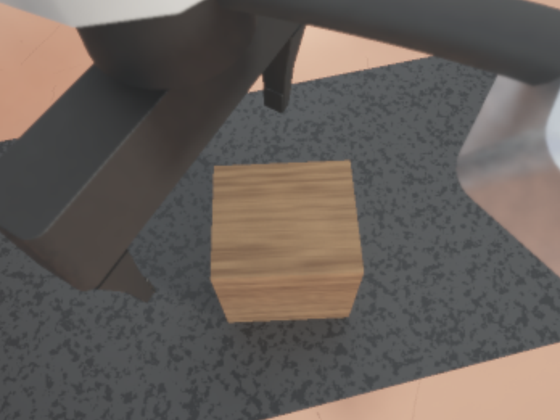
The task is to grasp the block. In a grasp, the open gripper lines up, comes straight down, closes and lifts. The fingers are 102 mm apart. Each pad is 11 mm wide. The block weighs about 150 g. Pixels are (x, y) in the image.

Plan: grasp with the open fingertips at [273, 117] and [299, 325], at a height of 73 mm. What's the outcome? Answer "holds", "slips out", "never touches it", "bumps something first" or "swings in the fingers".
never touches it
